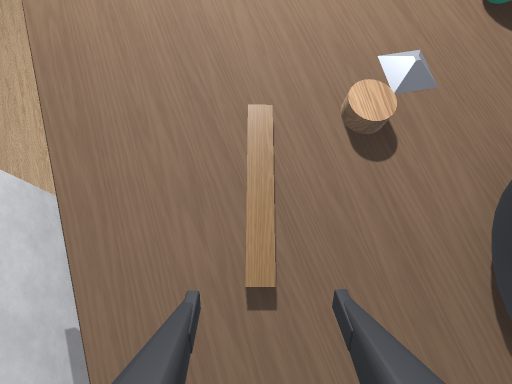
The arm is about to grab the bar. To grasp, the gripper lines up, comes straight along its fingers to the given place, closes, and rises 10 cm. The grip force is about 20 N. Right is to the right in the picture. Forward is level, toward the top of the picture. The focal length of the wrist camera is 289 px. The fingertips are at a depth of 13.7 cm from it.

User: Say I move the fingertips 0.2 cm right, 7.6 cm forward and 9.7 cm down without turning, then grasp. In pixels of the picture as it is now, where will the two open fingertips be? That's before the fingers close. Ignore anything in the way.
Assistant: (224, 201) and (295, 201)

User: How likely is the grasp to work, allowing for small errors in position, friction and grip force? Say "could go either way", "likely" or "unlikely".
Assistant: likely
